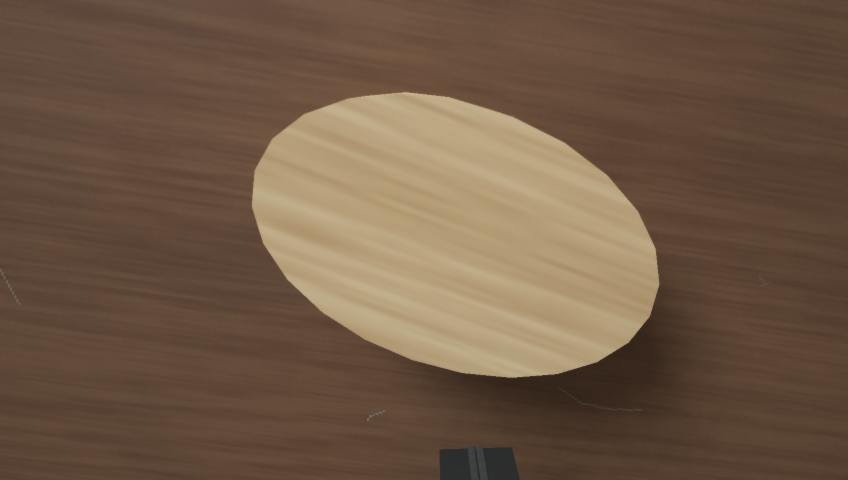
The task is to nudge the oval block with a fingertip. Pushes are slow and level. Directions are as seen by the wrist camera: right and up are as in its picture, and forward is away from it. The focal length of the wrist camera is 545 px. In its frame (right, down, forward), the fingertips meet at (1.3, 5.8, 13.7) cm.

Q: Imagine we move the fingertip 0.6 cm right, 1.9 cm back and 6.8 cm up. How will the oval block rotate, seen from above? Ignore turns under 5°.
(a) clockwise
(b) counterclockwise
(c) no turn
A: b

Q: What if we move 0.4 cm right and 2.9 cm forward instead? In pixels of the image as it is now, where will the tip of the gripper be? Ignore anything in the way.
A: (480, 430)

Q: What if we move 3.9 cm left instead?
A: (321, 470)

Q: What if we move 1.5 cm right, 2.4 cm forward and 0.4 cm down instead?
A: (518, 450)

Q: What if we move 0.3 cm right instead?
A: (486, 470)
